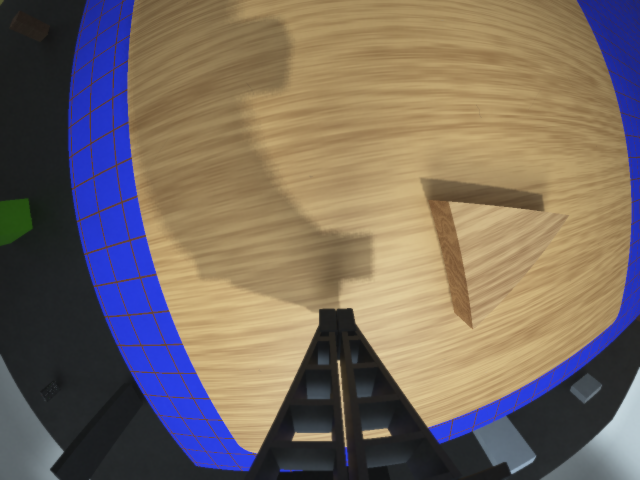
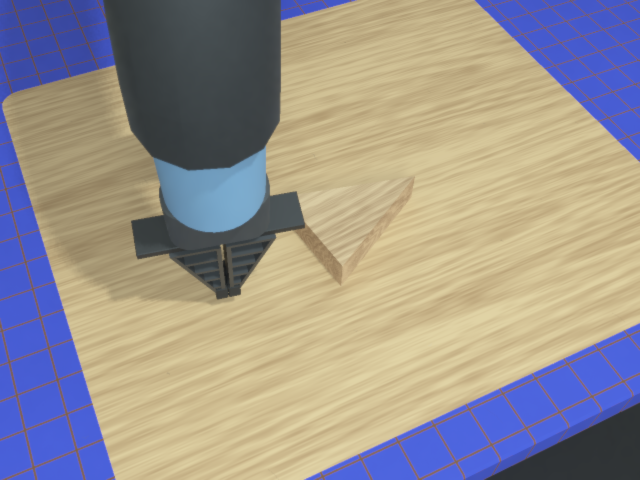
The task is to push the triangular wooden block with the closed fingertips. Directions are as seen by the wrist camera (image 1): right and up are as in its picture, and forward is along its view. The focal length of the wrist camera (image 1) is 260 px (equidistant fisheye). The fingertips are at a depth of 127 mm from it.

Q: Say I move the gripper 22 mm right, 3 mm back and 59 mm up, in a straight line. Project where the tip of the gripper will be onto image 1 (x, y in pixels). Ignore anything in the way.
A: (380, 205)

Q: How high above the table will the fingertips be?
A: 12 mm

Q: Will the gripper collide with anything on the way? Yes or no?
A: No

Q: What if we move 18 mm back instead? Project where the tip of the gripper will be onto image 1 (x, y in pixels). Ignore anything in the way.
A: (337, 336)

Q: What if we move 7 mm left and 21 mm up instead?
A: (320, 282)
